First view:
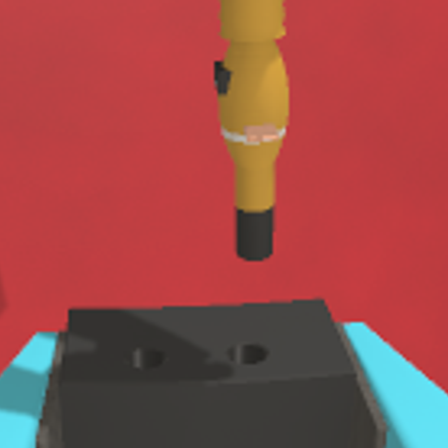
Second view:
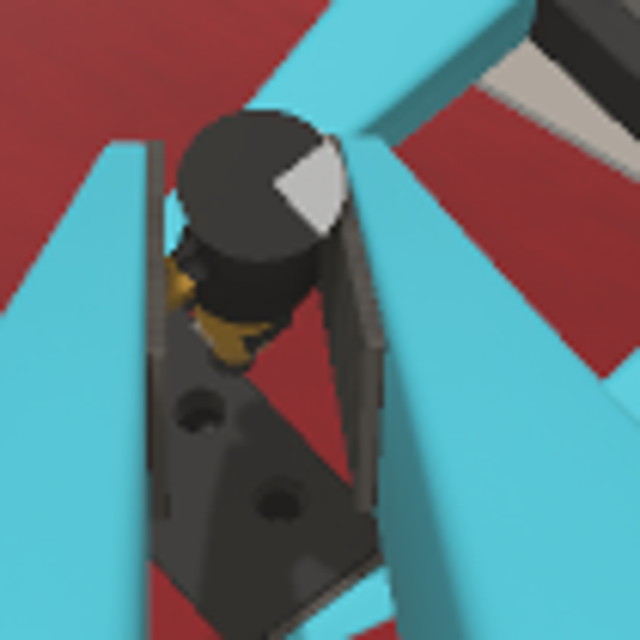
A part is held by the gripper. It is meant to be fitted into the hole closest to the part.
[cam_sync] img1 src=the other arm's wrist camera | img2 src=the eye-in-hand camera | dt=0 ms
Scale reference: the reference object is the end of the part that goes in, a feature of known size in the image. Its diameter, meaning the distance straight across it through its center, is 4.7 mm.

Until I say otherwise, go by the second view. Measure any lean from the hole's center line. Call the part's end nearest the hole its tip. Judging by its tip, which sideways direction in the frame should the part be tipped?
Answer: Right

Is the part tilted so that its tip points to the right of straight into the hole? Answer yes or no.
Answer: no

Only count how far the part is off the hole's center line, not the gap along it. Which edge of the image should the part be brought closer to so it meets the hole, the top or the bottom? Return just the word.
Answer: bottom

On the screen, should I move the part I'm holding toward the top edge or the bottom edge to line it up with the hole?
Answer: bottom
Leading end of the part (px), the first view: (254, 252)
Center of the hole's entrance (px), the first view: (247, 353)
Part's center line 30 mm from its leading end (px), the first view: (252, 25)
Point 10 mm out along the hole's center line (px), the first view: (249, 292)
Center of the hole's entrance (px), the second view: (200, 411)
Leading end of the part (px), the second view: (232, 355)
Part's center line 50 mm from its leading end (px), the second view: (254, 223)
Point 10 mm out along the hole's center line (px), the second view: (197, 396)
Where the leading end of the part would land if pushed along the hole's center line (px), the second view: (234, 387)
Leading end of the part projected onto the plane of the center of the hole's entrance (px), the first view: (250, 371)

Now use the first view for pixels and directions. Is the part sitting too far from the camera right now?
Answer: No

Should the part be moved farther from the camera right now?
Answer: Yes

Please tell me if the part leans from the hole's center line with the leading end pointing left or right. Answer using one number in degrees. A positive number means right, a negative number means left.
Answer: 1

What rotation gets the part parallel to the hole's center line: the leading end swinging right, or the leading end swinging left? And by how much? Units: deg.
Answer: Left, 1°
